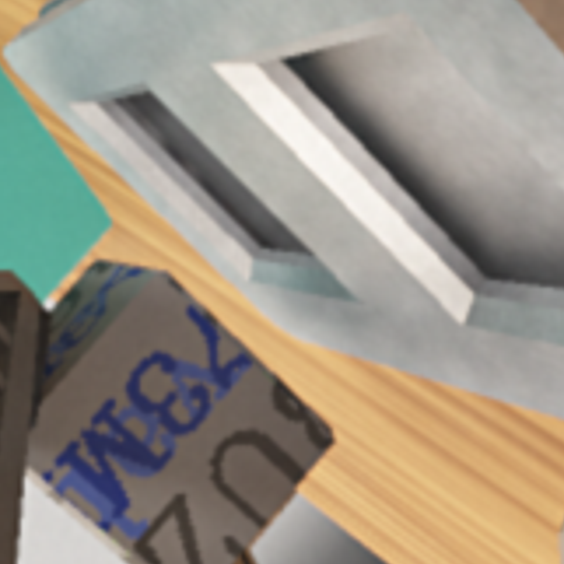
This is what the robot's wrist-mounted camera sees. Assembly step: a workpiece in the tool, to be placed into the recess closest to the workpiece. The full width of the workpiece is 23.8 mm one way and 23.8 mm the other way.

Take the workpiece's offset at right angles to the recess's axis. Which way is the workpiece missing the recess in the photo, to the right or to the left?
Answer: It's missing it to the right.
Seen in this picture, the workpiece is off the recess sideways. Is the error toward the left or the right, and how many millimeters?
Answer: Toward the right, 10.0 mm
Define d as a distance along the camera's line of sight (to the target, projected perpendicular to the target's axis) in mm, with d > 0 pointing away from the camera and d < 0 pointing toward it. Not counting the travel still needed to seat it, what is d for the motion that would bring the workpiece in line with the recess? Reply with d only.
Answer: -2.6
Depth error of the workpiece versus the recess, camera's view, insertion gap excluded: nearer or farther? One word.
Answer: farther
